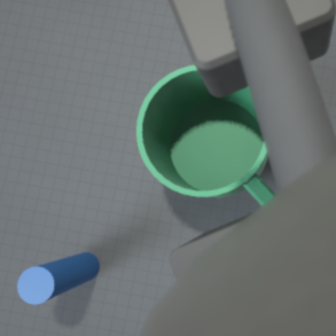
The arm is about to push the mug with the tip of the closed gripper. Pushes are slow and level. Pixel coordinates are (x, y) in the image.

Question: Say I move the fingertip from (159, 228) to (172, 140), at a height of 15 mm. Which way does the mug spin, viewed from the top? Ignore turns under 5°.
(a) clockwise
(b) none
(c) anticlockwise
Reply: a
